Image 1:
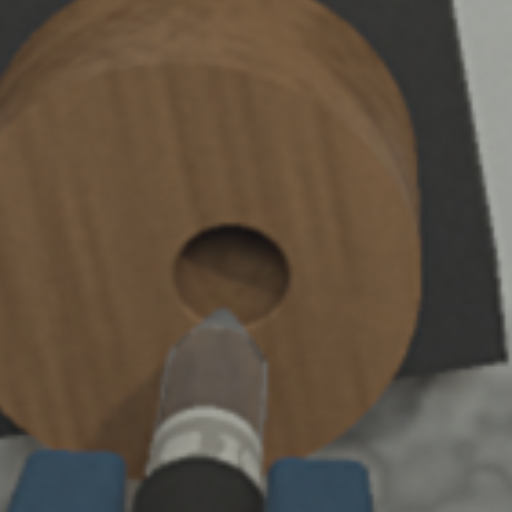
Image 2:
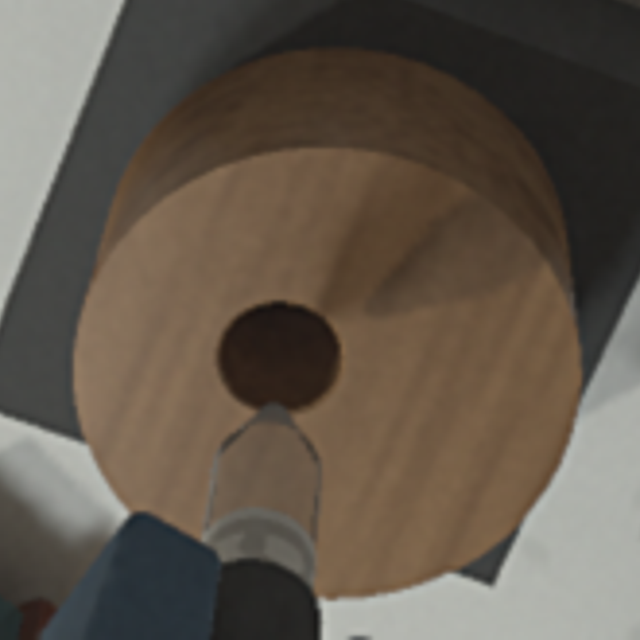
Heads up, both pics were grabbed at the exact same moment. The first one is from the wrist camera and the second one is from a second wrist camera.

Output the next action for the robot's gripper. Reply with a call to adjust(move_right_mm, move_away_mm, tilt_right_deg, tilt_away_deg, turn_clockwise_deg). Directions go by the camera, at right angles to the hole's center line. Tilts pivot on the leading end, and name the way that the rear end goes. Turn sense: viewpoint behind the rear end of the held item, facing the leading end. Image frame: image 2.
adjust(0.0, -0.6, 0, 0, 0)
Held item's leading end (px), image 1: (222, 319)
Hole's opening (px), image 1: (231, 277)
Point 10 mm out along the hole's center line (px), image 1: (223, 347)
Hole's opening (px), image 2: (280, 358)
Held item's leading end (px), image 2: (273, 415)
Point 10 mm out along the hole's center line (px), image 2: (272, 431)
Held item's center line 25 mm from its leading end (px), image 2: (248, 633)
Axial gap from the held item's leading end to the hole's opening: 7.0 mm
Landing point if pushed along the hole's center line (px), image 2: (279, 365)
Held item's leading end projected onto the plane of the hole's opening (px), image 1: (228, 272)
